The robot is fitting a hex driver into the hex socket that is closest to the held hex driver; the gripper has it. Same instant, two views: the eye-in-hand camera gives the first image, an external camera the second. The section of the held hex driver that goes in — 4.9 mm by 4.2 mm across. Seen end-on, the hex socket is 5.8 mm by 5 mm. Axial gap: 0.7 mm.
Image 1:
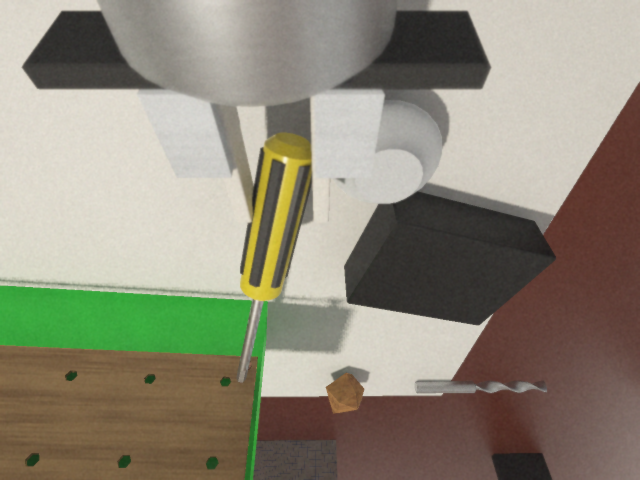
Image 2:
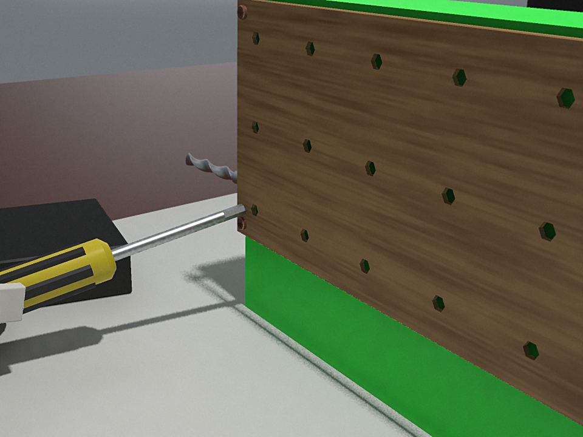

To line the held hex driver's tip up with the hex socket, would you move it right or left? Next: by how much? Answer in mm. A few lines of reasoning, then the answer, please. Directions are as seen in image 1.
Tip at (241, 378), hex socket at (225, 381)
Gap along the axis ≈ 0.7 mm
Pushed straight in, it lands at (241, 379)
Its miss has a component of 15.7 px right
Scale that way ≈ 2.07 px/mm
Offset = 15.7 / 2.07 = 7.6 mm
Answer: left, 7.6 mm
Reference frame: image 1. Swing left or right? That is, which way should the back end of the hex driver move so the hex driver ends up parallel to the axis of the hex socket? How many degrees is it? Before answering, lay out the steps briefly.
Tip at (241, 378)
50 mm back along its center line: (256, 308)
If it were straight, that would be at (237, 327)
The difference has a component of 21.5 px right
At about 2.44 px/mm, that's 21.5 / 2.44 = 8.8 mm
Its back end leans asin(8.8 / 50) = 10° that way, so its tip points left
Answer: left, 10 deg
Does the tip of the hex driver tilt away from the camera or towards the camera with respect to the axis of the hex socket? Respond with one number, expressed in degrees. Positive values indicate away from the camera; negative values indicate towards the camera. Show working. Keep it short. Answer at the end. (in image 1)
Tip at (241, 378)
50 mm back along its center line: (256, 308)
If it were straight, that would be at (237, 327)
The difference has a component of 17.8 px away from the camera
At about 2.06 px/mm, that's 17.8 / 2.06 = 8.6 mm
Its back end leans asin(8.6 / 50) = 10° that way, so its tip points towards the camera
Answer: -10
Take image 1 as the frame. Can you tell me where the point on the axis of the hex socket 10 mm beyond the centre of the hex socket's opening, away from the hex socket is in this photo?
(224, 372)
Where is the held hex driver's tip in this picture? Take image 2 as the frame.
(243, 208)
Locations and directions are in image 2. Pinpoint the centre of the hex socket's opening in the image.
(254, 210)
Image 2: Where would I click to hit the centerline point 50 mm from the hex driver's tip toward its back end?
(134, 247)
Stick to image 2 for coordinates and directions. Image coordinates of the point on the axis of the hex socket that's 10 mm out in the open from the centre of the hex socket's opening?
(234, 213)
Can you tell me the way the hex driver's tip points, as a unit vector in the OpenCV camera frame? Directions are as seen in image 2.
[0.87, -0.33, 0.36]
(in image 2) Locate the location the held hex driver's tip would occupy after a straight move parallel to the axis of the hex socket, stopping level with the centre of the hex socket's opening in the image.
(245, 208)
